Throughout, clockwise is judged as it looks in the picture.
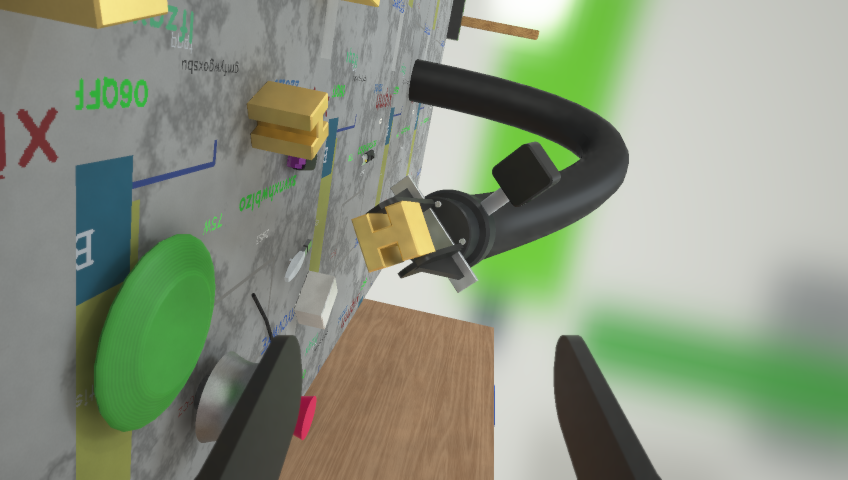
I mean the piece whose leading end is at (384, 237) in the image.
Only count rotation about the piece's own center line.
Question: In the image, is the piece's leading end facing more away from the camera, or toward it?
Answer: toward
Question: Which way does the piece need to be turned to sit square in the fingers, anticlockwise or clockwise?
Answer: anticlockwise
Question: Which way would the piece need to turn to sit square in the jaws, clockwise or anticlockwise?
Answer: anticlockwise
